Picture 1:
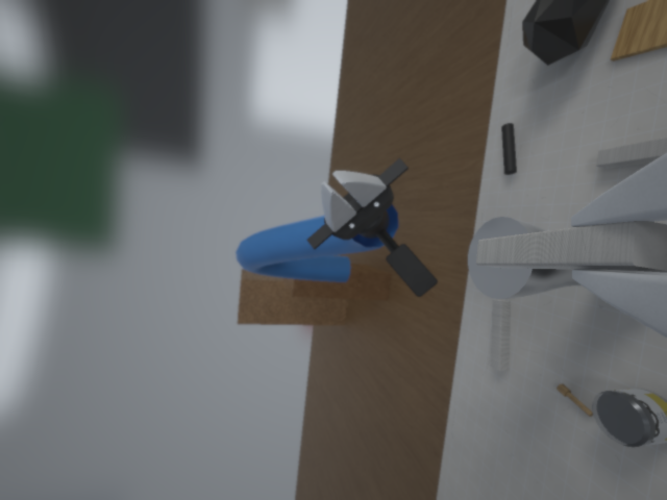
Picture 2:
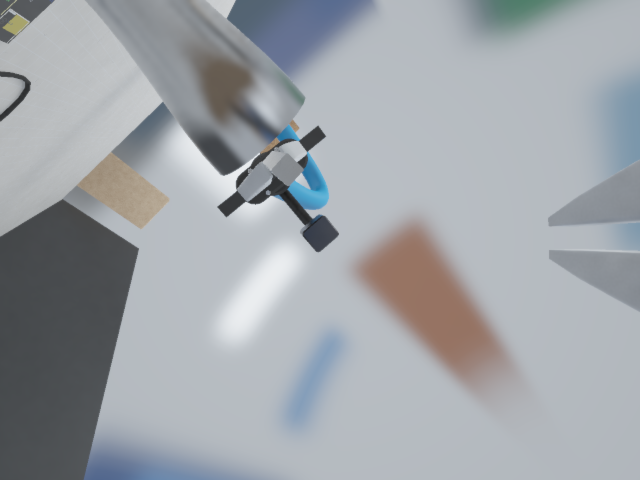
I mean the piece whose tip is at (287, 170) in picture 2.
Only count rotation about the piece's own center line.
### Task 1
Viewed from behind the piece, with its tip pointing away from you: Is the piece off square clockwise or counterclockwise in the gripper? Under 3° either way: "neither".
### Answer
clockwise
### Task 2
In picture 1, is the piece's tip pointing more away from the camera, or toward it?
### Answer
away
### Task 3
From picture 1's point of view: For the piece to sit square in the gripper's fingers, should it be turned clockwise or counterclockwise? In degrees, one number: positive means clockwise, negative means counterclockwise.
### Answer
-9
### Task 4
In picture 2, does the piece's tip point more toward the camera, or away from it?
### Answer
toward
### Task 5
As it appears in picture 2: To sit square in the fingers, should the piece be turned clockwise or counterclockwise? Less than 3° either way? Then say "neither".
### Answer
clockwise
